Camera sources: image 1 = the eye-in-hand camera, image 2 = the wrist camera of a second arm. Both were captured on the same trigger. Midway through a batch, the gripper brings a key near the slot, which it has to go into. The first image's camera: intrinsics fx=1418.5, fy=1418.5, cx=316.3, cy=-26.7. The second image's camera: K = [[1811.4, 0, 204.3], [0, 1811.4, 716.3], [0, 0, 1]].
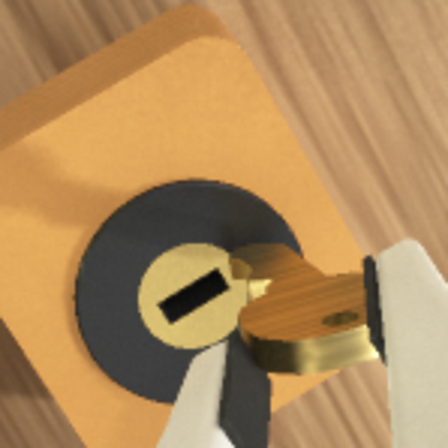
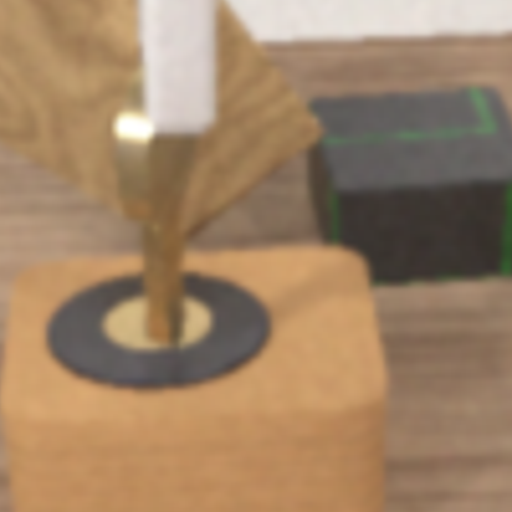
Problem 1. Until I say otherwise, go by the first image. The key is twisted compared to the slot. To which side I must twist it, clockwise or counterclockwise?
Counterclockwise

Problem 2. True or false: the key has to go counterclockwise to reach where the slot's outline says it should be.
True.

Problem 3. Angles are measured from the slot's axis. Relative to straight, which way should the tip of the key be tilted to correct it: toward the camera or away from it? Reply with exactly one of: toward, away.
toward

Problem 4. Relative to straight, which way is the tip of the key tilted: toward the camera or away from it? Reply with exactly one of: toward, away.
away

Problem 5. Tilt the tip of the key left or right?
Right

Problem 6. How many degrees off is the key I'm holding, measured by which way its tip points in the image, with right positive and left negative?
-10°

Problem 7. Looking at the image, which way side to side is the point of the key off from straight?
Left

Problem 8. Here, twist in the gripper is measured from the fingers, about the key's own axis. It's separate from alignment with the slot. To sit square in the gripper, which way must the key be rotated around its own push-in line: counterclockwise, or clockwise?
It must be rotated counterclockwise, by 23 degrees.

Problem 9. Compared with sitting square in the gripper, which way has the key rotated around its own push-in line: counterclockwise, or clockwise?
It has rotated clockwise, by 23 degrees.

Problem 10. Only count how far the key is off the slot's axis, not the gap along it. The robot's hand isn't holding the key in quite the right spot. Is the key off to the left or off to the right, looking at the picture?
It's off to the right.

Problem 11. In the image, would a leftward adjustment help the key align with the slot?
Yes

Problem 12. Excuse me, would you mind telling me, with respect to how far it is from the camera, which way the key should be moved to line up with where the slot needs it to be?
Farther from the camera

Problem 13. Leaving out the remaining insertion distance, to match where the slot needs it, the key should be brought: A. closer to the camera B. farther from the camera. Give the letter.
B
